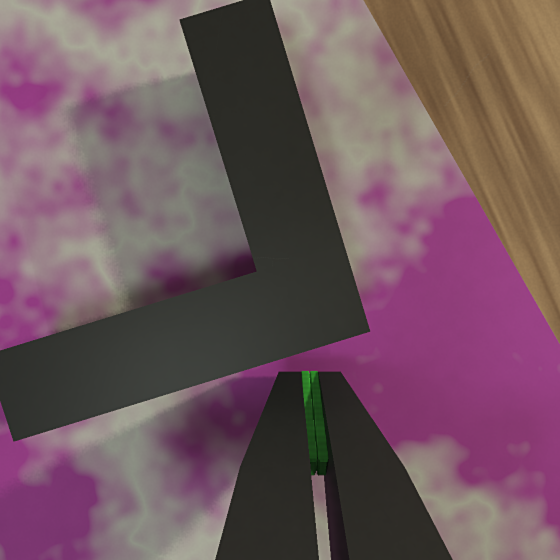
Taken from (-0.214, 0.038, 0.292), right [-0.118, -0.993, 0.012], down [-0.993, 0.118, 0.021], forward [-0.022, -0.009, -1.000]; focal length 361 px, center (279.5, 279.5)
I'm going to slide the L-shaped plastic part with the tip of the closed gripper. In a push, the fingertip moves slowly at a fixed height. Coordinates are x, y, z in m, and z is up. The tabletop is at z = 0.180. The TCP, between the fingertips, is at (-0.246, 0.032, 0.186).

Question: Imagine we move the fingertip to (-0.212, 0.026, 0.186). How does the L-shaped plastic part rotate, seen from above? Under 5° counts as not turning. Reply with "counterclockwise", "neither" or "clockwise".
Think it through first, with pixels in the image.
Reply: The push goes from (308, 378) to (316, 264).
In the image, it goes mostly up.
The center of mass is at (220, 259). Projected to the push's height, it's at (224, 260).
The push's line passes right of the center of mass.
Pushing up, right of the center of mass, turns it counterclockwise.
Answer: counterclockwise
